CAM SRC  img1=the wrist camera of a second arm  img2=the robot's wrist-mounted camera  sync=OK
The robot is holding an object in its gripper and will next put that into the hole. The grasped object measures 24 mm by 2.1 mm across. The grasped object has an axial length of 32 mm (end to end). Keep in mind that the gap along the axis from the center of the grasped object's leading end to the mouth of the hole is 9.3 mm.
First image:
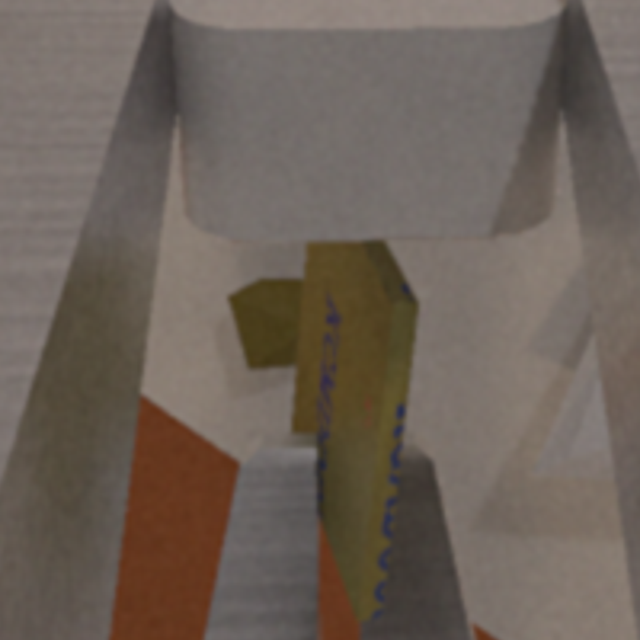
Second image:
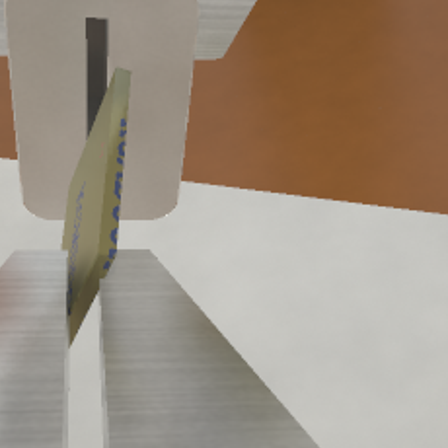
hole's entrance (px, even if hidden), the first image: [362, 117]
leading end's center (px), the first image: [363, 219]
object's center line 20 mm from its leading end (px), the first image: [343, 415]
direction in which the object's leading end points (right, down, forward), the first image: [0.13, -0.91, -0.40]
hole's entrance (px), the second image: [96, 89]
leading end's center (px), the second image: [98, 131]
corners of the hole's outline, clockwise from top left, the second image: [86, 17], [108, 18], [106, 151], [87, 151]
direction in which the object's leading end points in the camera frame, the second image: [0.02, -0.82, 0.57]
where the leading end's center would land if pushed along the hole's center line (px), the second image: [96, 88]
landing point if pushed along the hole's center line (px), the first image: [362, 118]

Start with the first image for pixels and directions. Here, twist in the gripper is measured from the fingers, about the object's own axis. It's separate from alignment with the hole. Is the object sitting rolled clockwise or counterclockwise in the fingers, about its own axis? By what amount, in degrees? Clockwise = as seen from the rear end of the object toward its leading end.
16 deg clockwise

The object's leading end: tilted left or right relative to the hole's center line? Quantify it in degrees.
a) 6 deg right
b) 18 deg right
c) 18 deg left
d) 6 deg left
a

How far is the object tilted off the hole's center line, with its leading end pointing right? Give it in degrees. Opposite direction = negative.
6

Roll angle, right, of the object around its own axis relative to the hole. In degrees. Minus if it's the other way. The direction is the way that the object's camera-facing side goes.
16
